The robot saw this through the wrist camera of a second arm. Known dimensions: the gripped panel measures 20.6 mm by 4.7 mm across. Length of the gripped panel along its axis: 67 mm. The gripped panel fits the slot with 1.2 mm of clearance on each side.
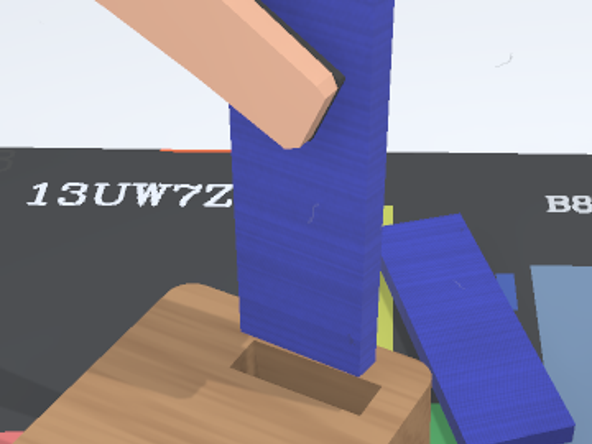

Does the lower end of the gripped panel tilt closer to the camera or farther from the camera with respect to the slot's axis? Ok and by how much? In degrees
closer, 7°
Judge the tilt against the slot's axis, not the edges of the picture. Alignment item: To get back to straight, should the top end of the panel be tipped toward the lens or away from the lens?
The top end should be tipped 7° toward the lens.
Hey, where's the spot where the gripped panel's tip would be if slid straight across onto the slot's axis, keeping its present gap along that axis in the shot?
(302, 345)
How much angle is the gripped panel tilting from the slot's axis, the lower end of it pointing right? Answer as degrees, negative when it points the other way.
-5
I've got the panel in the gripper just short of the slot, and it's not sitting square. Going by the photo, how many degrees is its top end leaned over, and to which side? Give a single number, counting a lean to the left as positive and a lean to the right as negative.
-5°
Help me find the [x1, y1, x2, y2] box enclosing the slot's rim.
[229, 339, 382, 416]
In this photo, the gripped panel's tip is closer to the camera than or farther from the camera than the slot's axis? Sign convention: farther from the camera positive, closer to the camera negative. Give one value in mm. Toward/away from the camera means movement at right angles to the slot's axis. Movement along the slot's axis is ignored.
-1
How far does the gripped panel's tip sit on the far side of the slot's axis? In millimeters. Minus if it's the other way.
-1
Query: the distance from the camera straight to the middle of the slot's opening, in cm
16.2 cm
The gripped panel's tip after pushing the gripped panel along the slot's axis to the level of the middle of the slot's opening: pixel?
(310, 378)
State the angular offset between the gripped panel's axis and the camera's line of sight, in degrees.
55°
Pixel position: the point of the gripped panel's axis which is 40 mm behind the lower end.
(307, 78)
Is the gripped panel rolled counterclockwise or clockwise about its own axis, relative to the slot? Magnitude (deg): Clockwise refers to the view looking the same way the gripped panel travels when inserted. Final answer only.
clockwise, 2°
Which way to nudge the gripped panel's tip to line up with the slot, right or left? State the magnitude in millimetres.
left, 1 mm
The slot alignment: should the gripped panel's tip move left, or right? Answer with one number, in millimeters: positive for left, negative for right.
1
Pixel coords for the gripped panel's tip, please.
(307, 347)
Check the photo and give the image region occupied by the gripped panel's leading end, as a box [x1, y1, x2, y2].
[240, 318, 375, 378]
